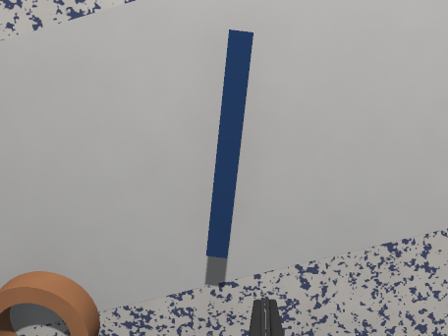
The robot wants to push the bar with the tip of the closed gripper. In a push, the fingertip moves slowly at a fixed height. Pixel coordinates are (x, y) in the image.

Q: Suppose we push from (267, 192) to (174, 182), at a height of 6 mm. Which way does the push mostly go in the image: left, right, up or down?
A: left

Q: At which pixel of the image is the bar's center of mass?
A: (229, 147)

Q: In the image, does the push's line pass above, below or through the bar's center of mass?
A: Below it

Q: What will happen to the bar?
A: It slides, and turns clockwise by about 30° (seen from above).
